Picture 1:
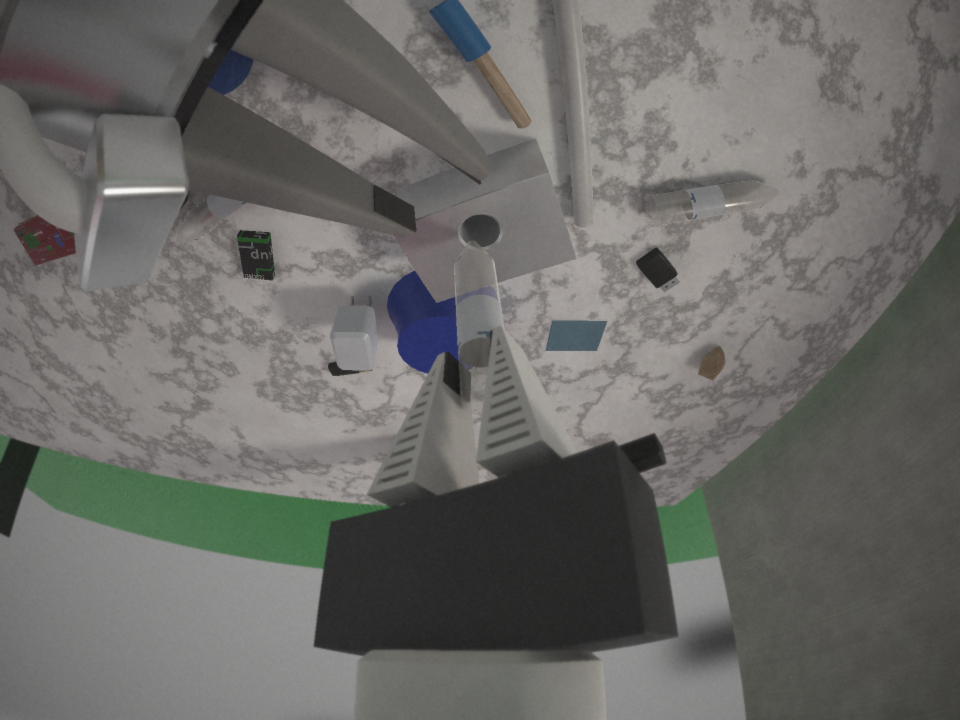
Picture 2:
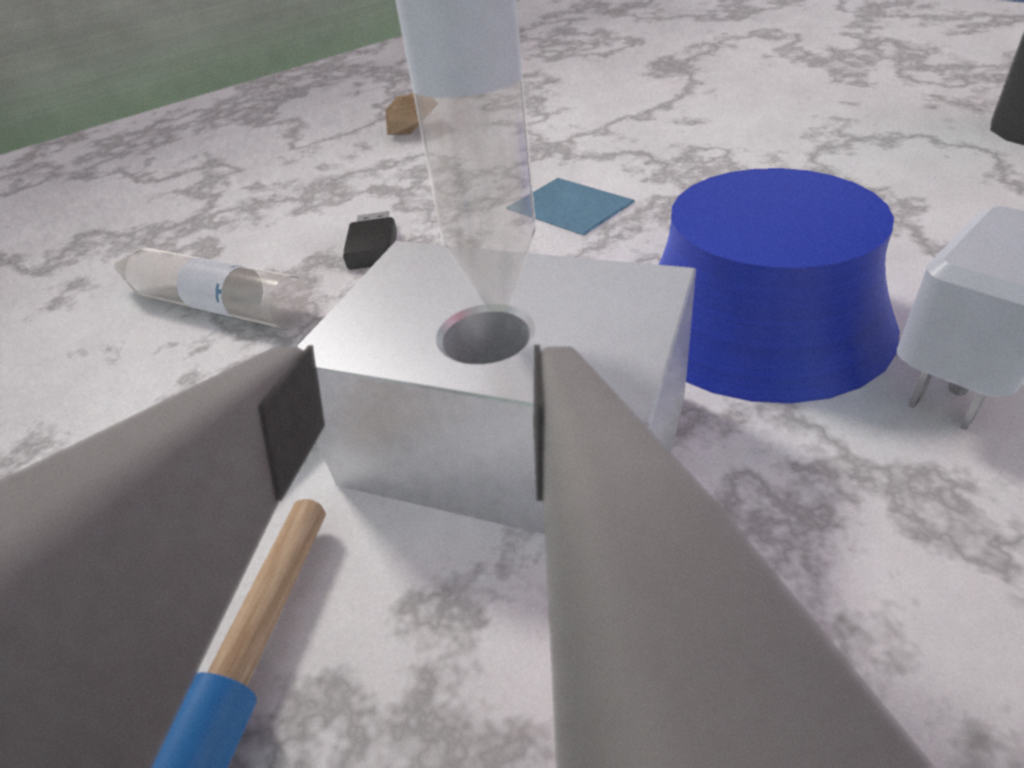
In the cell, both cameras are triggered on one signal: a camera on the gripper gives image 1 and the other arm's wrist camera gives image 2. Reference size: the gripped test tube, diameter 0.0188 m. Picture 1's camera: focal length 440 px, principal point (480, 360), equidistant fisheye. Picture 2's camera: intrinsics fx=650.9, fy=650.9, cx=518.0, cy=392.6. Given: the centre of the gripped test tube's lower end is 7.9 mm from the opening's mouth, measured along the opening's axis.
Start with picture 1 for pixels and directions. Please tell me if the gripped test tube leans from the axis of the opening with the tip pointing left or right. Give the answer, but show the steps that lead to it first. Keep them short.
Tip at (472, 244)
50 mm back along its center line: (479, 320)
If it were straight, that would be at (475, 316)
The difference has a component of 4.4 px right
At about 2.47 px/mm, that's 4.4 / 2.47 = 1.8 mm
Its tail end leans asin(1.8 / 50) = 2° that way, so its tip points left
Answer: Left

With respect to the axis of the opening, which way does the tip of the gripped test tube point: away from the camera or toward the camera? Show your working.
If it were straight, the gripped test tube would be seen about 36° from end-on
It's seen about 38° from end-on
Its tail end leans 38 - 36 = 2° away from the camera, so its tip points toward the camera
Answer: Toward

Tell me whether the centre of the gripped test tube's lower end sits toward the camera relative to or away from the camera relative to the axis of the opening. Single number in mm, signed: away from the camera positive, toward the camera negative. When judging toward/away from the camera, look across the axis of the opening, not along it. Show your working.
Picture 1: tip at (472, 244), opening at (480, 232)
Picture 2: tip at (498, 306), opening at (485, 332)
Let g be the gap along the axis, d the offset away from picture 1's camera, and s the offset to the right in picture 1
s ≈ -4.3 mm
In picture 1 it looks 5.4 mm out along the axis: 0.56 g + 0.83 d + 0.01 s = 5.4
In picture 2 it looks 5.0 mm out along the axis: 0.81 g + 0.4 d + 0.43 s = 5.0
Solving: g = 7.8 mm, d = 1.3 mm
Answer: +1.3

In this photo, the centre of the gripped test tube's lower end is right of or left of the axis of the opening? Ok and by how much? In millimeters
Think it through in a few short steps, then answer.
Tip at (472, 244), opening at (480, 232)
Gap along the axis ≈ 7.9 mm
Pushed straight in, it lands at (471, 235)
Its miss has a component of 8.7 px left
Scale that way ≈ 2.01 px/mm
Offset = 8.7 / 2.01 = 4.3 mm
Answer: Left, 4.3 mm
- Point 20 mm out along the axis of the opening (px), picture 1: (481, 256)
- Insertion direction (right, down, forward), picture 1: [-0.04, -0.77, 0.63]
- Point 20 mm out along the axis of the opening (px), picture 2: (471, 253)
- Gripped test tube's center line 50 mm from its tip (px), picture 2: (462, 46)
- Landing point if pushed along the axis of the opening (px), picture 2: (503, 335)

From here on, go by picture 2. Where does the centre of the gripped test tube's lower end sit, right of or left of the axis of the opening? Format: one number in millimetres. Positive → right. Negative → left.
+3.8

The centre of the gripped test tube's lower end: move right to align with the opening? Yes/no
No

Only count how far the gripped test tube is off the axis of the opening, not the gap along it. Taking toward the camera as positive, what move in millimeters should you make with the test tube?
-2.3 mm
